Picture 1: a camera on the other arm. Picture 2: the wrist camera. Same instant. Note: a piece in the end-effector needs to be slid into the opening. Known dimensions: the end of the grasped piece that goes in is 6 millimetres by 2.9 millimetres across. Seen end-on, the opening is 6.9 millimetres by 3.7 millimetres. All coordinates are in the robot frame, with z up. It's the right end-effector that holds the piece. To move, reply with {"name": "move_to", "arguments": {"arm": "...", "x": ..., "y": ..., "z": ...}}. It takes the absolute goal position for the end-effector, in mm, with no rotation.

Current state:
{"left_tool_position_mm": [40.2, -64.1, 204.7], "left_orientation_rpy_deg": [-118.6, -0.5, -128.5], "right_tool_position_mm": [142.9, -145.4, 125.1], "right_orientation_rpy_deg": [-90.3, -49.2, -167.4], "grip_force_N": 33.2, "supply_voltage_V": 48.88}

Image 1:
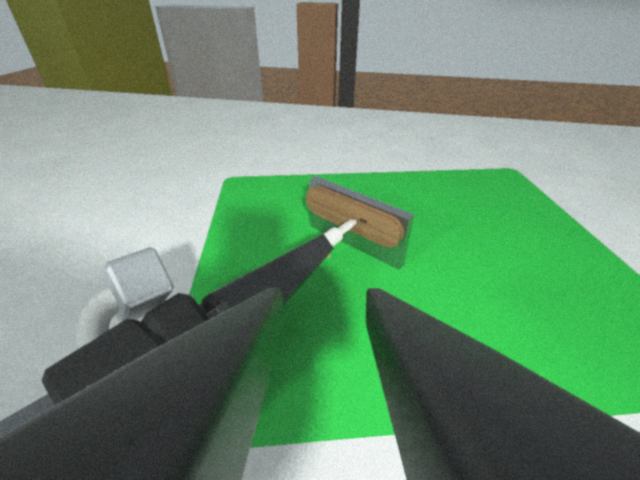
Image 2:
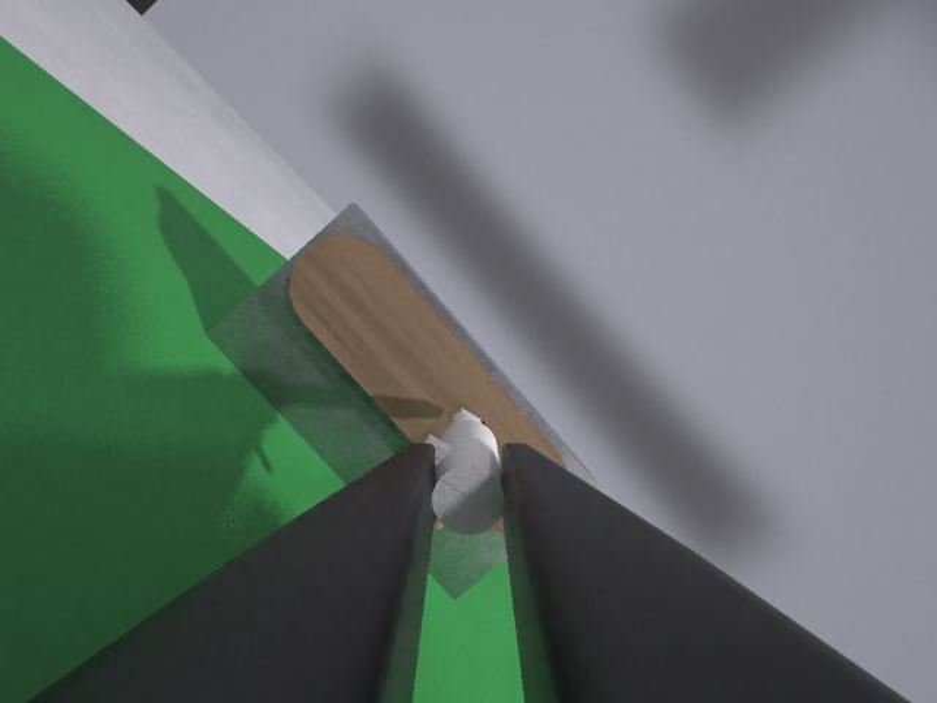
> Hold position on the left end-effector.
{"name": "move_to", "arguments": {"arm": "left", "x": 40.2, "y": -64.1, "z": 204.7}}
